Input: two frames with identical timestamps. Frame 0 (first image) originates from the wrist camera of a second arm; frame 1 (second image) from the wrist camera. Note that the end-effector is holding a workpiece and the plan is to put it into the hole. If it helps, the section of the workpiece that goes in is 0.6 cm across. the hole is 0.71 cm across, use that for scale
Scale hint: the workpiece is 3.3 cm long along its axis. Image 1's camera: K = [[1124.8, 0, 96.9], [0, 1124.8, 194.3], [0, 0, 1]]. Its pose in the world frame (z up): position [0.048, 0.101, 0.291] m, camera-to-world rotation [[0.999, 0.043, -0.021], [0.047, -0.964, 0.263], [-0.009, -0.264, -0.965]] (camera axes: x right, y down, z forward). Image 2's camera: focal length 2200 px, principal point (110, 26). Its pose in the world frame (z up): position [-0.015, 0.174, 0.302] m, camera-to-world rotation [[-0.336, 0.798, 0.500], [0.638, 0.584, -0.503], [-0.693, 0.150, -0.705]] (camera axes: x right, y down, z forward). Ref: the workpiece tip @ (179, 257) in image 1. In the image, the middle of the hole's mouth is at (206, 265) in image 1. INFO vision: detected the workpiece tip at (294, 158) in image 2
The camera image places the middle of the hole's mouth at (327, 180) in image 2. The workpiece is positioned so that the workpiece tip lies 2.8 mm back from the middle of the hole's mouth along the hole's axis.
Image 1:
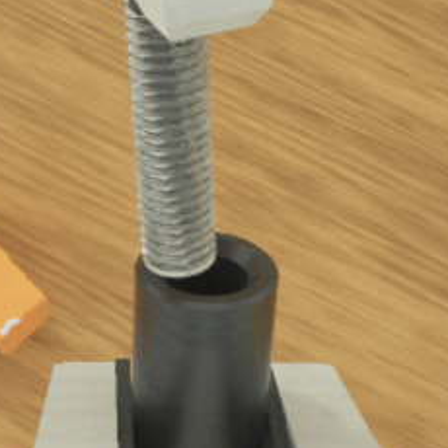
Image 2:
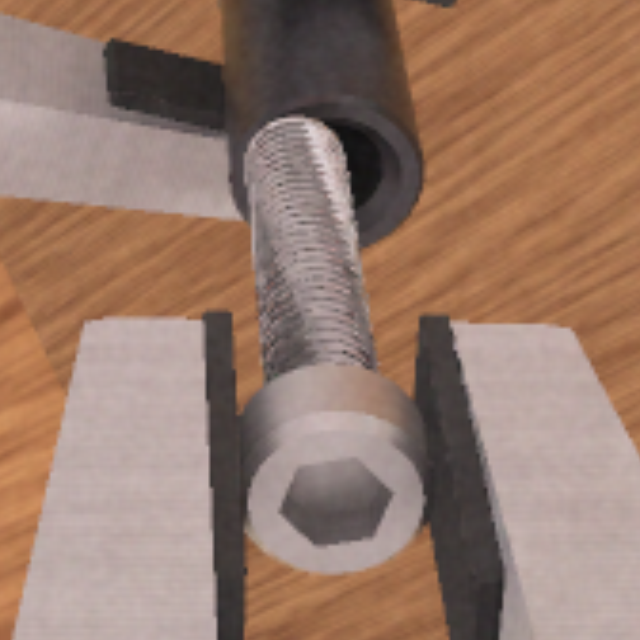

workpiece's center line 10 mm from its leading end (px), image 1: (173, 147)

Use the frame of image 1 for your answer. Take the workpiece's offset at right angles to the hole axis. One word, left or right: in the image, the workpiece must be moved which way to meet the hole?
right
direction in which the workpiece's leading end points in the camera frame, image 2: [0.02, -0.42, 0.91]
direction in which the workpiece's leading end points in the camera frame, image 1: [0.08, 0.86, 0.51]
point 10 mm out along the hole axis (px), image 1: (212, 158)

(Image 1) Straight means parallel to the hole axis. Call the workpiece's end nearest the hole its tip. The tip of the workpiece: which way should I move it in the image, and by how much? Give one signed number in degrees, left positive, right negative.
5°

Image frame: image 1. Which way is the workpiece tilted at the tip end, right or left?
Right

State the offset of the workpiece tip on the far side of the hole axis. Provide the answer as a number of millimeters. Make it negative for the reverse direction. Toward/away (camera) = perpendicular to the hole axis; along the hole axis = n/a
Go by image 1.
-3
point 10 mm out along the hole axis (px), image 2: (339, 277)
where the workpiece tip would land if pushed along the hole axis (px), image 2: (292, 132)
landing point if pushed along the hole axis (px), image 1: (177, 286)

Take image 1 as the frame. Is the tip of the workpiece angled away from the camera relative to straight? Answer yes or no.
yes
